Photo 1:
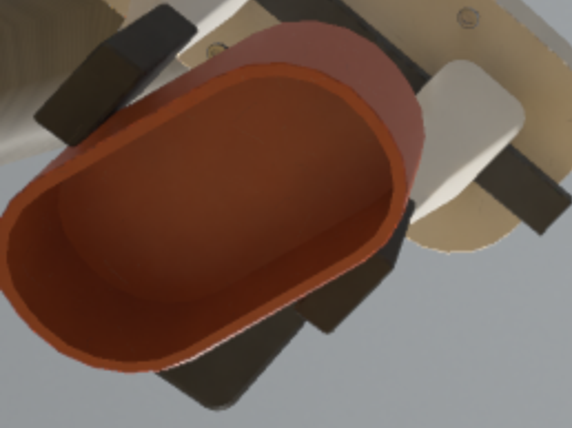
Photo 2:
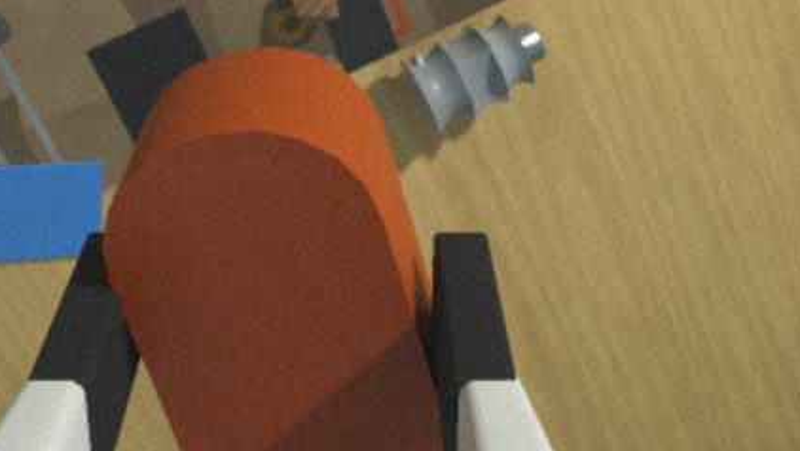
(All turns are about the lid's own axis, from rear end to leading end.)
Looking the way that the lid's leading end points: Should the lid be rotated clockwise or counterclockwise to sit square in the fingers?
Clockwise
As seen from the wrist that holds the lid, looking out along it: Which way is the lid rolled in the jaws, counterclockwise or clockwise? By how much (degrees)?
16° counterclockwise
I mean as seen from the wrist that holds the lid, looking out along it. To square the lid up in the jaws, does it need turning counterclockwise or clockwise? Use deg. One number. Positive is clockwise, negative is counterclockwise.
16
